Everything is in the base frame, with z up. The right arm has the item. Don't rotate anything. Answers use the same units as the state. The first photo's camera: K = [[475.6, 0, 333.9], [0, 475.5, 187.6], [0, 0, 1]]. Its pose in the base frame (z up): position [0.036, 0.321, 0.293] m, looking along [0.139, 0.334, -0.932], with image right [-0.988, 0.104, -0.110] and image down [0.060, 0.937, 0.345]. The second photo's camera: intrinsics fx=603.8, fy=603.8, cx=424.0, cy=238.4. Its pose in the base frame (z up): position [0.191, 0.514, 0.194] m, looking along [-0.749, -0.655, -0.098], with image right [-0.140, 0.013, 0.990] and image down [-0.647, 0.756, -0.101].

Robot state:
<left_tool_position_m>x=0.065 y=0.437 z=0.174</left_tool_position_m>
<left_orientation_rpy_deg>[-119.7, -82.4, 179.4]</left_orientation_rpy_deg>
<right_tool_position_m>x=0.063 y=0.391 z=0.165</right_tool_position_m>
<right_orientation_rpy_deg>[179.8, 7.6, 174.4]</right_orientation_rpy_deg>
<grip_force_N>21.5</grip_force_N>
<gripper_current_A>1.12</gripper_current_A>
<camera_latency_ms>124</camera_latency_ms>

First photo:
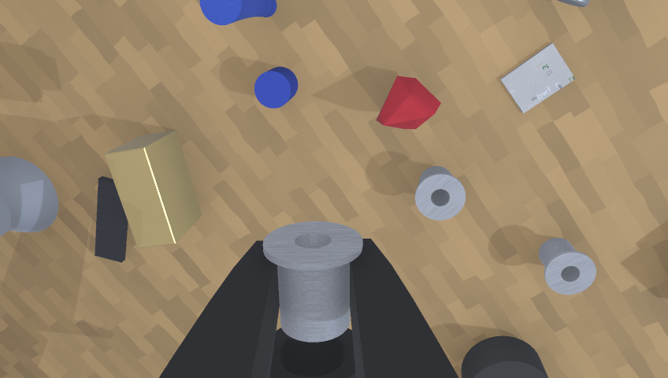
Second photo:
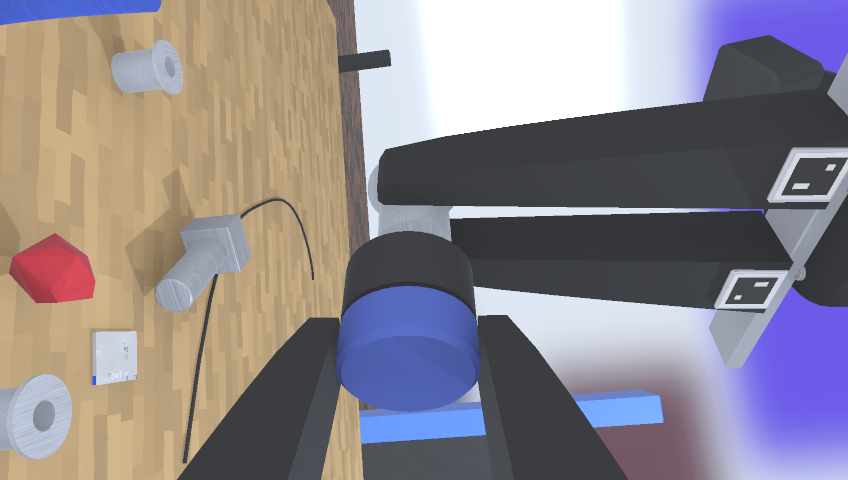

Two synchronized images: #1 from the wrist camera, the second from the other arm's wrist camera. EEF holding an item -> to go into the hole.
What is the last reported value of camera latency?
124 ms
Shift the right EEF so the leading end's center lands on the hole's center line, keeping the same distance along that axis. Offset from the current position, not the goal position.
x=0.001 y=0.000 z=-0.001
